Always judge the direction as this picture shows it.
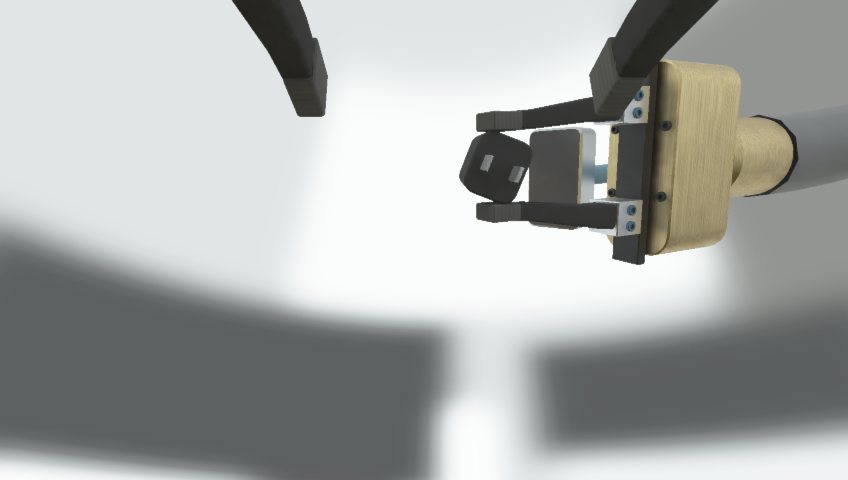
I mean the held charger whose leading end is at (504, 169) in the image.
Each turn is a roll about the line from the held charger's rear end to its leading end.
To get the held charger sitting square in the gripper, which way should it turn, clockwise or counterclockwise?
counterclockwise
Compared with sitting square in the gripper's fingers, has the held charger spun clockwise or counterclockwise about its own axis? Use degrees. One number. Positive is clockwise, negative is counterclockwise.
22
